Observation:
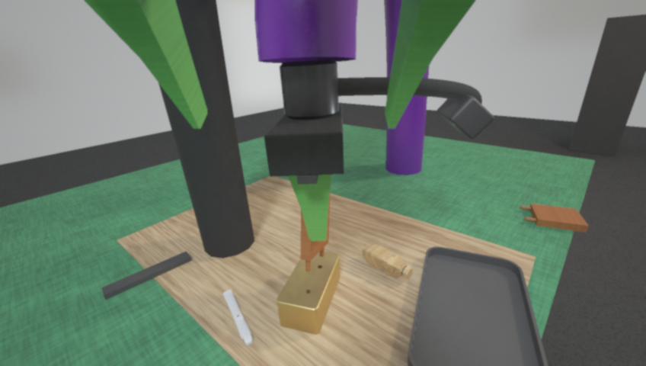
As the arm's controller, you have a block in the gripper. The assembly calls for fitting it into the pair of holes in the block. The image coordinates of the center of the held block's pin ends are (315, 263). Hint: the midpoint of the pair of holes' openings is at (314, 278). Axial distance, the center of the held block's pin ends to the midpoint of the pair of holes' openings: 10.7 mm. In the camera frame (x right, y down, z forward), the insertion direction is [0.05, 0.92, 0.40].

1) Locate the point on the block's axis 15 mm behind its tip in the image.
(315, 248)
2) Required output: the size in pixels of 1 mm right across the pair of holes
1.1
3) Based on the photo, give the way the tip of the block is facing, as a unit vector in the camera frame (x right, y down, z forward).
[-0.03, 0.98, 0.18]
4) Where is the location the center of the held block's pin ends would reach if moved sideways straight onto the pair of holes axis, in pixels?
(313, 269)
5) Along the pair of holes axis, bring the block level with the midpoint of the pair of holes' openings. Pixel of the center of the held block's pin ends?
(315, 271)
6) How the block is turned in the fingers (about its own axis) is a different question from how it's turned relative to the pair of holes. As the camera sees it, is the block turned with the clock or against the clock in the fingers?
with
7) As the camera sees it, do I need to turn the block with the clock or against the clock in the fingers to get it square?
against
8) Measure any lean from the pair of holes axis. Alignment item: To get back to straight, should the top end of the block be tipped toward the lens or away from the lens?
The top end should be tipped 13° toward the lens.
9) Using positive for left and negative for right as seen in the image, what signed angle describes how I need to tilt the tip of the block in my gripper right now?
-6°
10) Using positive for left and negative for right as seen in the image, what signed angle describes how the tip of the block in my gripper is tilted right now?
6°
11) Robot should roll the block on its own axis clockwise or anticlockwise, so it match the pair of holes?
anticlockwise
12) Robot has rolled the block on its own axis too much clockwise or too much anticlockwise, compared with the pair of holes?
clockwise
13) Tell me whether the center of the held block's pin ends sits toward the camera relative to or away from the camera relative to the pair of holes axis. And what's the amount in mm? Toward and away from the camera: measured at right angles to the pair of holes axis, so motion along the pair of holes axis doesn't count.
9.0 mm away
